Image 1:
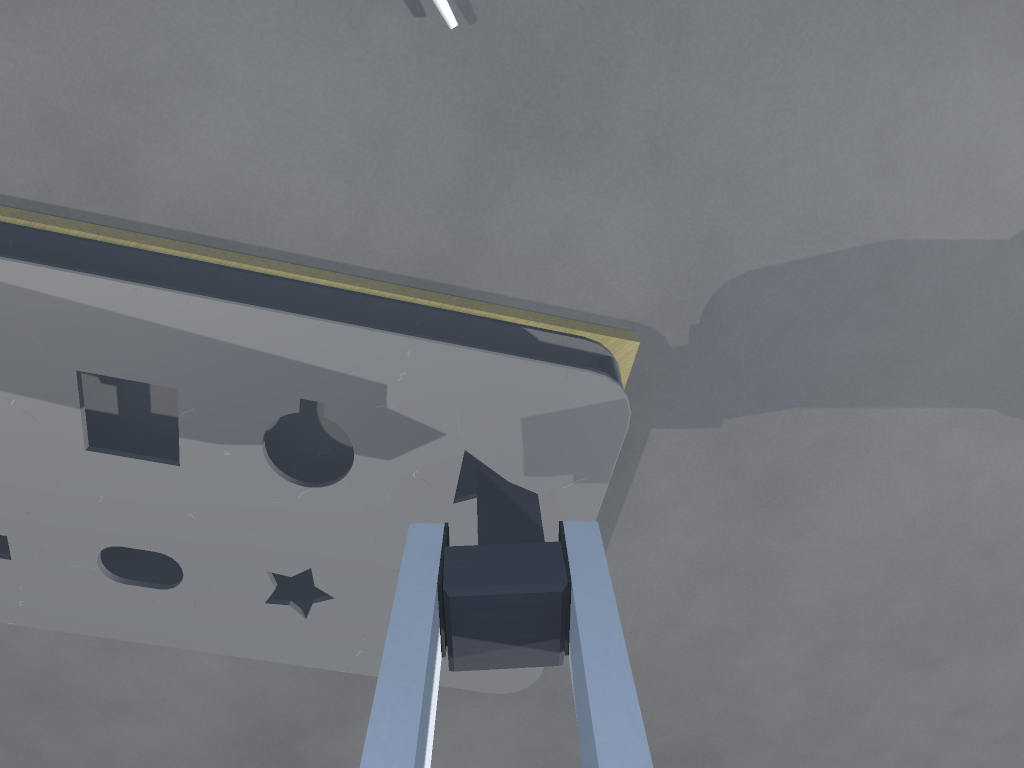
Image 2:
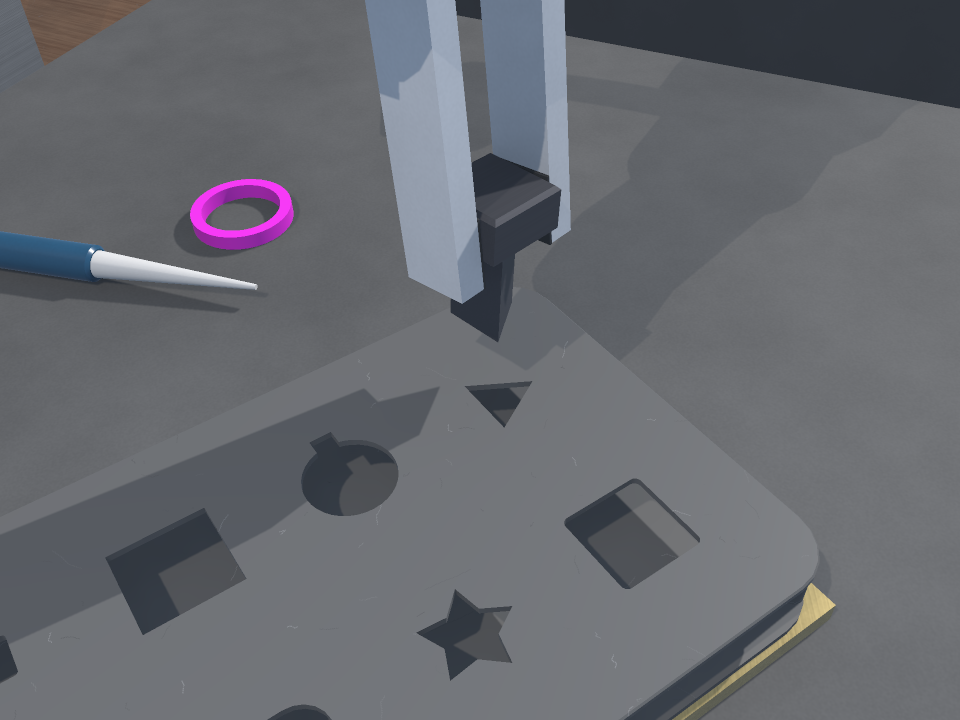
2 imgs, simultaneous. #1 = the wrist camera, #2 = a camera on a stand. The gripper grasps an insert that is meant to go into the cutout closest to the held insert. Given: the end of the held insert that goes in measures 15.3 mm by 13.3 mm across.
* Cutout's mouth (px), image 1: (478, 480)
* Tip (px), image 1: (497, 495)
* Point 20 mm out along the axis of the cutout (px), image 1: (473, 536)
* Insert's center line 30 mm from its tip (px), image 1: (504, 602)
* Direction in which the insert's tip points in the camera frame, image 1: [-0.06, -0.50, 0.86]
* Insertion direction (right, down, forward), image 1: [0.01, -0.49, 0.87]
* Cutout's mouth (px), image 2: (500, 397)
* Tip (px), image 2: (486, 318)
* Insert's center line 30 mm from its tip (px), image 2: (491, 211)
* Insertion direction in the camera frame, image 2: [0.03, 0.72, 0.70]
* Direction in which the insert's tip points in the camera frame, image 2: [-0.03, 0.74, 0.67]
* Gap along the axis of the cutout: 16.8 mm
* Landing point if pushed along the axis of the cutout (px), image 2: (488, 369)
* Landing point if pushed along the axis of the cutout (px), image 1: (499, 451)
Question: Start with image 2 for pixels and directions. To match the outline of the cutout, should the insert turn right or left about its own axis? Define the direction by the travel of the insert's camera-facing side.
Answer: Left
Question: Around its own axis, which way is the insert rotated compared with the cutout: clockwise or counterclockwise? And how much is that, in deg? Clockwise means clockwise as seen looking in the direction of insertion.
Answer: Counterclockwise, 12 degrees
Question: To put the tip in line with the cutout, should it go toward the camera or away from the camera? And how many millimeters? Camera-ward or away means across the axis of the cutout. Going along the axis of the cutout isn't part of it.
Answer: Toward, 9.9 mm
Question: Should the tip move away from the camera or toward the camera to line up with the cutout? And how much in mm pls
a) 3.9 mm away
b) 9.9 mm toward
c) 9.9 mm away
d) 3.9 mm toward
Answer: b
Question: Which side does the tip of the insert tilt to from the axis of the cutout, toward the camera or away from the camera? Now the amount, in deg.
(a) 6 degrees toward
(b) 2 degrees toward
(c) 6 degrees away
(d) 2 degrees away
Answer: b
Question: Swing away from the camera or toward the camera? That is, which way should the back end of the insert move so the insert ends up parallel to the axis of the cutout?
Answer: Toward
